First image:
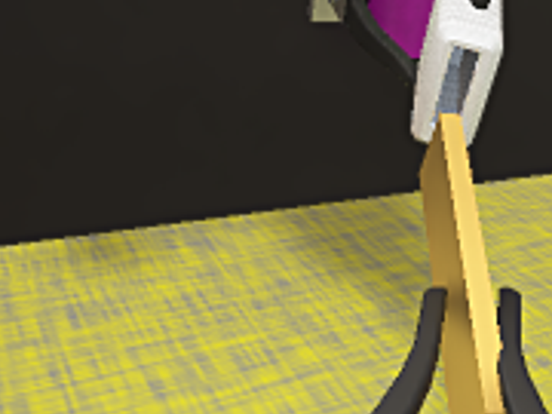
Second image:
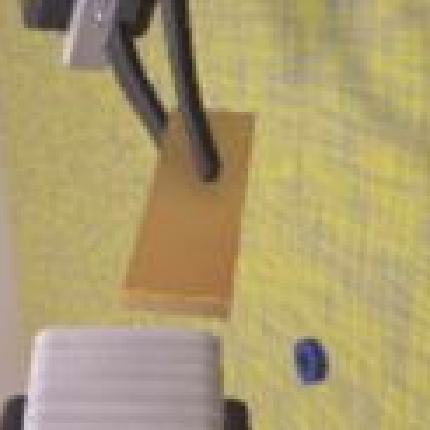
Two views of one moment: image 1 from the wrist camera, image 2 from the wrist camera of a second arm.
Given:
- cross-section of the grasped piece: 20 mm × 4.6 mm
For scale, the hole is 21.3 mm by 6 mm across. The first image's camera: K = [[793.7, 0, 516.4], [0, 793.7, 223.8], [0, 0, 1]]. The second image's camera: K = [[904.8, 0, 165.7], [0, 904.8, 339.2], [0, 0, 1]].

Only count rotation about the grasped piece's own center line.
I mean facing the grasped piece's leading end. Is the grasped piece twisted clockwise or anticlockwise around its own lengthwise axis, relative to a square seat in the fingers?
Anticlockwise
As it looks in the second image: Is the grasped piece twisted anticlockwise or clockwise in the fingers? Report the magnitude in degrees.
18 degrees anticlockwise
